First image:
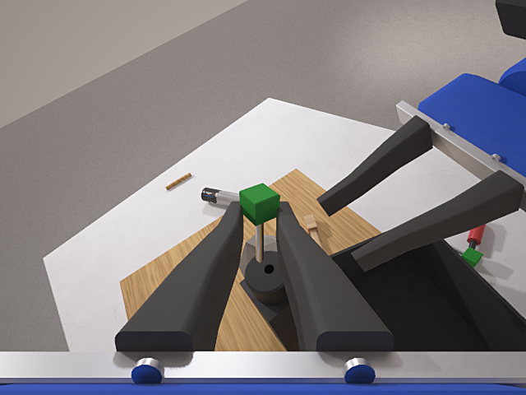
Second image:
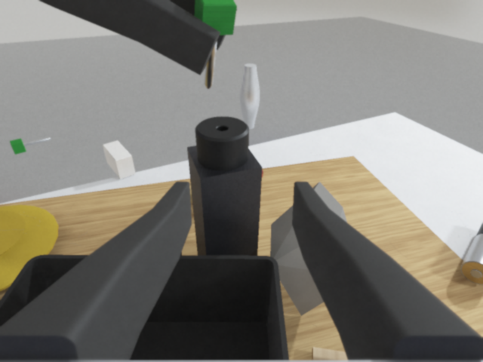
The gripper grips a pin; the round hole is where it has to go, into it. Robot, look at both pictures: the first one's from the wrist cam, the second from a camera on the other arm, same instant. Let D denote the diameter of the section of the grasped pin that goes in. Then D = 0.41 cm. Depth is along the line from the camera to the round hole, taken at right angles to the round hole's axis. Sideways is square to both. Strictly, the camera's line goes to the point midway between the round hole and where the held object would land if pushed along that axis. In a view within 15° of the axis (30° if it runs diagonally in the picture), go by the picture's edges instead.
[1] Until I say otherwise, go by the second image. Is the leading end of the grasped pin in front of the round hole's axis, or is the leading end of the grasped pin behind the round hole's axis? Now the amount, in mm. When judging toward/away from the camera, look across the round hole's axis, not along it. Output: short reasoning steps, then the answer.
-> The second image: tip at (208, 87), round hole at (222, 128)
The first image: tip at (259, 261), round hole at (269, 268)
Let g be the gap along the axis, d the offset away from the second image's camera, and s the offset to the right in the second image
s ≈ -6.3 mm
In the second image it looks 19.6 mm out along the axis: 0.9 g + 0.44 d + 0.01 s = 19.6
In the first image it looks -2.6 mm across the axis (right is positive): -1.0 d = -2.6
Solving: g = 20.6 mm, d = 2.6 mm
=> behind, 2.6 mm
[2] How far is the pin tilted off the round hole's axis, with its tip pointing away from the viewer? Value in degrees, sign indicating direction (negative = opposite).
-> 18
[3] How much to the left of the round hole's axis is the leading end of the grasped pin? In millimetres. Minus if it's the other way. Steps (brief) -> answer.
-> Tip at (208, 87), round hole at (222, 128)
Gap along the axis ≈ 20.6 mm
Pushed straight in, it lands at (210, 126)
Its miss has a component of 12.2 px to the left
Scale that way ≈ 1.94 px/mm
Offset = 12.2 / 1.94 = 6.3 mm
=> 6.3
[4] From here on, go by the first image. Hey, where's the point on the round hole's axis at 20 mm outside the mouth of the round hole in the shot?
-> (260, 250)
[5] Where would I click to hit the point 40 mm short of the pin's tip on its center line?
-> (259, 197)
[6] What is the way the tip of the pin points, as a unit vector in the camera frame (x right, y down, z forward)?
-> [0.00, 0.84, 0.55]
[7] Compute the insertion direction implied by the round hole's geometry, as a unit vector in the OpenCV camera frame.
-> [0.25, 0.67, 0.70]
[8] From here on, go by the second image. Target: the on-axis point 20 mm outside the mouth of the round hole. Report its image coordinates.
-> (221, 90)
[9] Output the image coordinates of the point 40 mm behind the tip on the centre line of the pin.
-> (215, 3)
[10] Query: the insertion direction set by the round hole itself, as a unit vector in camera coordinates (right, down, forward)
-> [-0.02, 0.82, 0.57]
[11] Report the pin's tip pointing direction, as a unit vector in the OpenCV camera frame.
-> [-0.16, 0.60, 0.78]
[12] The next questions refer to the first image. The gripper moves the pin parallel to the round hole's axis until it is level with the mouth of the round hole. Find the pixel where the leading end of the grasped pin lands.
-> (269, 279)
